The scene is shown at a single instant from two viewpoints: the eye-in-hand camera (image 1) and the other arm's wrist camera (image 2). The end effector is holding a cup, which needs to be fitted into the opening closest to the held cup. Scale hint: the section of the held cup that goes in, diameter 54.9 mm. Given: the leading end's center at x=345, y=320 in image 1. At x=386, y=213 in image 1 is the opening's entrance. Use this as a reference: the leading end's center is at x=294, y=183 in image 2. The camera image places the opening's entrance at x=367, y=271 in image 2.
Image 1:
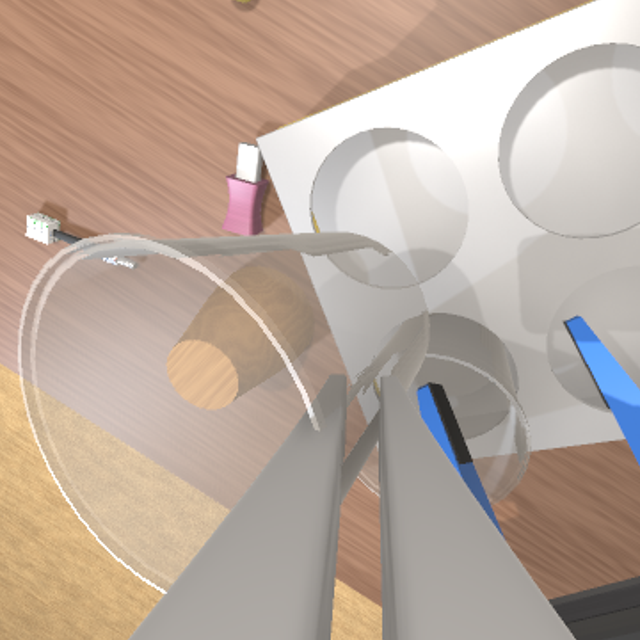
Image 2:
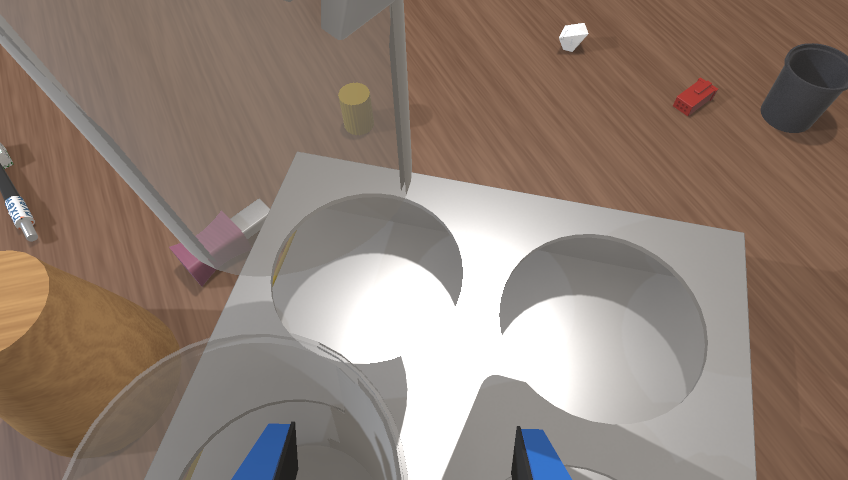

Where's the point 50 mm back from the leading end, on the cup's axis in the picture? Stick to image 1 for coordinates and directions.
x=246, y=380
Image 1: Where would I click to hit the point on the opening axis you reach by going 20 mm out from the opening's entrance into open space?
x=375, y=224
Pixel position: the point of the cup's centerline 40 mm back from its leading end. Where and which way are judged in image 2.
x=227, y=18
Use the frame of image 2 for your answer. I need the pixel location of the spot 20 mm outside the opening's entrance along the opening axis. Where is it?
x=360, y=241
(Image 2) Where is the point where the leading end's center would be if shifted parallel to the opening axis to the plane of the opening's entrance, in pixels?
x=340, y=313
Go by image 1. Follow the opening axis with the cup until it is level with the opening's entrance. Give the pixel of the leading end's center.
x=390, y=254
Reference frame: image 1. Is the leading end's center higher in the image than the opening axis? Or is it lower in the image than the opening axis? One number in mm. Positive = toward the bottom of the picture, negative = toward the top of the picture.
18
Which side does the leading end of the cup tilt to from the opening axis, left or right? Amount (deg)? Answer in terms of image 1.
Right, 12°
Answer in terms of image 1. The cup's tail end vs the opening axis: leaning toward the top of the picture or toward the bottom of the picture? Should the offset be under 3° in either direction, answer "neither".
Up
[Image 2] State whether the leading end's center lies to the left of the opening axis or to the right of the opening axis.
Left
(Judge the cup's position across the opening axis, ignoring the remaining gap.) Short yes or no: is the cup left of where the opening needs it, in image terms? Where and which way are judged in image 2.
Yes
